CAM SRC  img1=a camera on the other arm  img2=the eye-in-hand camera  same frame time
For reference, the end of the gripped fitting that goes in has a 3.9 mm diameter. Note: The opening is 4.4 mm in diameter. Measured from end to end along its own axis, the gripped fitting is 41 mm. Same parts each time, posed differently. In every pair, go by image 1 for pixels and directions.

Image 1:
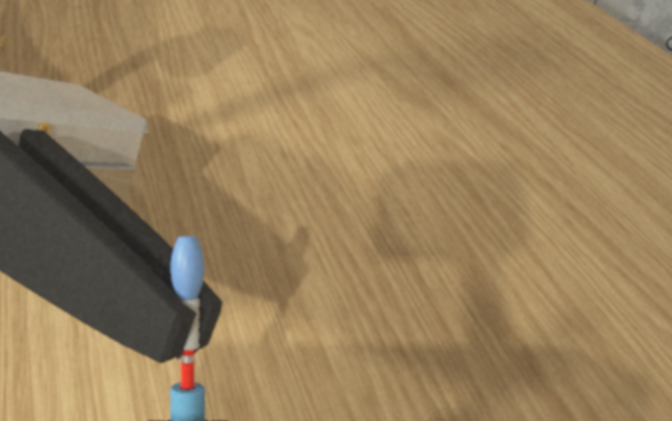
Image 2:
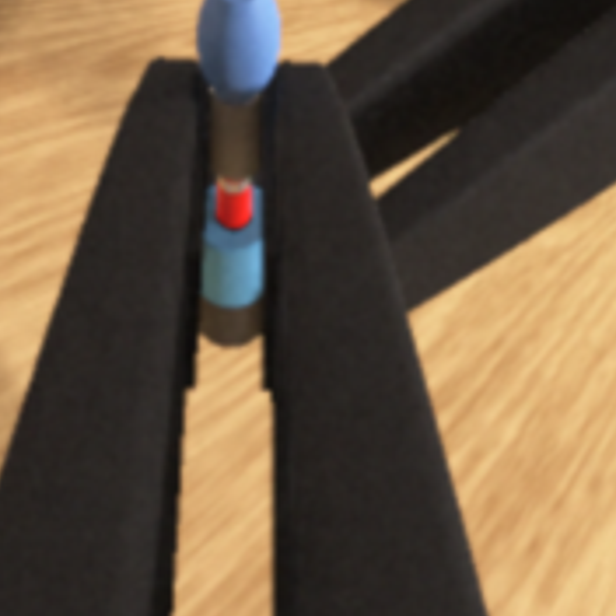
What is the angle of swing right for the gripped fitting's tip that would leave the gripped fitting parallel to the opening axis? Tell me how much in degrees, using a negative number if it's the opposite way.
0.0
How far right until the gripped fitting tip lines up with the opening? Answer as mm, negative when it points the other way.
0

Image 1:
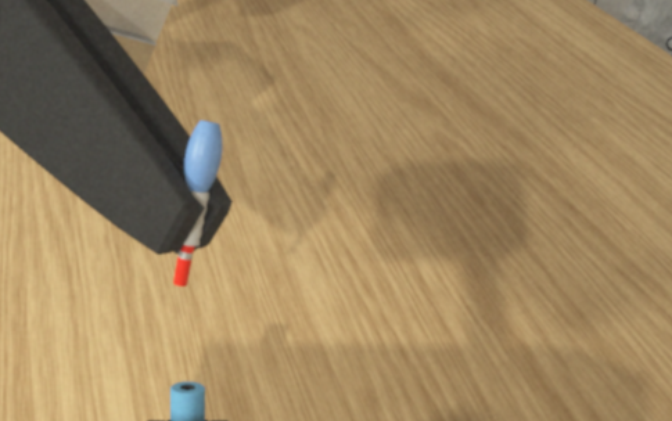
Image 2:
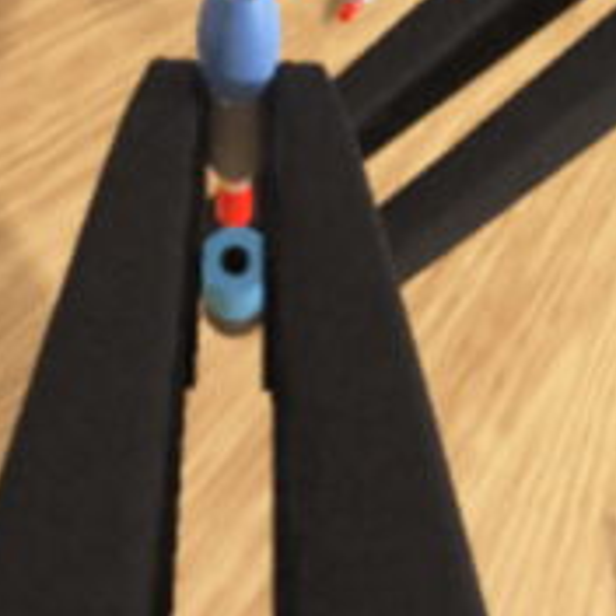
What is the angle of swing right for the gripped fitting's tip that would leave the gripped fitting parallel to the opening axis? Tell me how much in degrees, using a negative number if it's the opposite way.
+10.1
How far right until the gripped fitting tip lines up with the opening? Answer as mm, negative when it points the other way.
+2

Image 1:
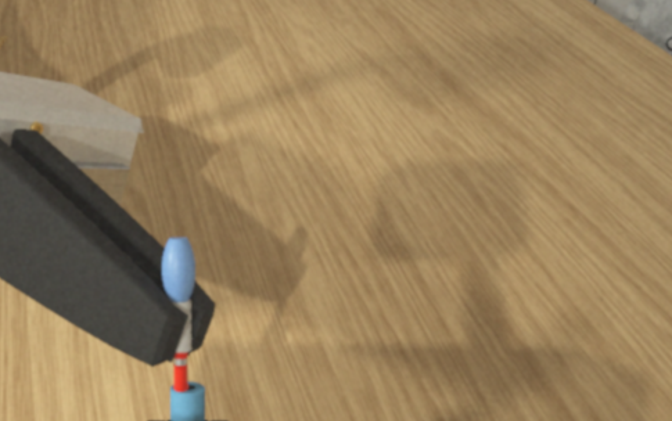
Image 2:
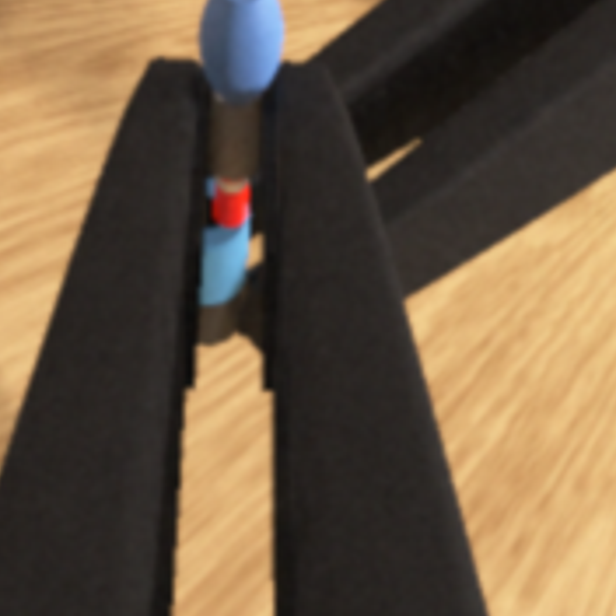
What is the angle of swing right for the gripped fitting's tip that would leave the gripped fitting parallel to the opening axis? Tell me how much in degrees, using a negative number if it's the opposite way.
-0.8
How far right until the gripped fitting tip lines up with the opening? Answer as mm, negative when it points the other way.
+2

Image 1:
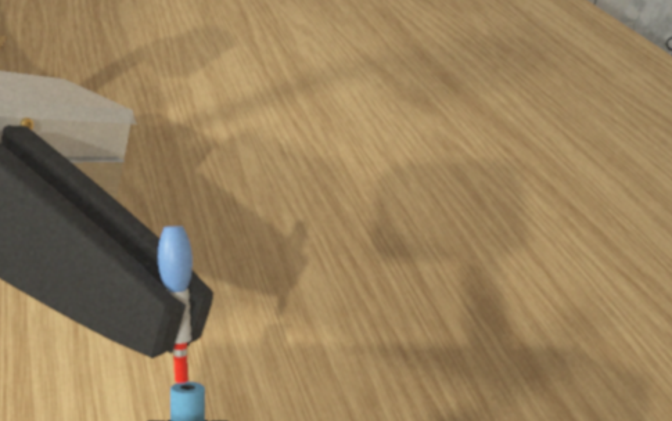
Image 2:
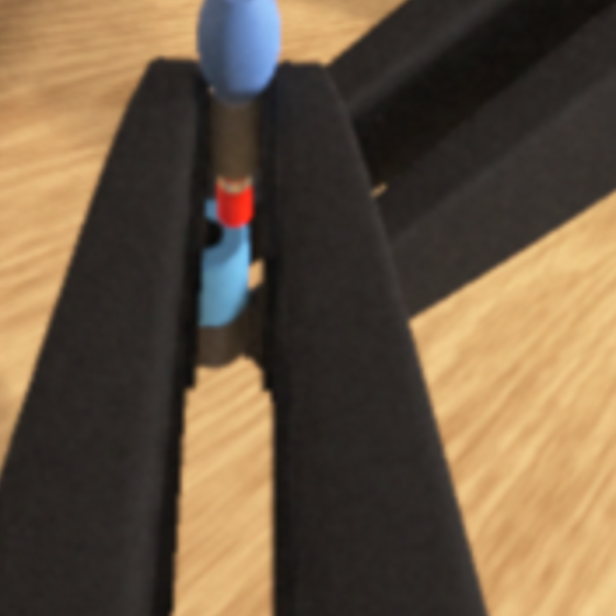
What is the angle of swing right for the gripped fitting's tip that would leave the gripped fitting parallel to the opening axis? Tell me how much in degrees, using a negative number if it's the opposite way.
-2.6
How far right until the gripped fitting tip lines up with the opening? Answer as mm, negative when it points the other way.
+2
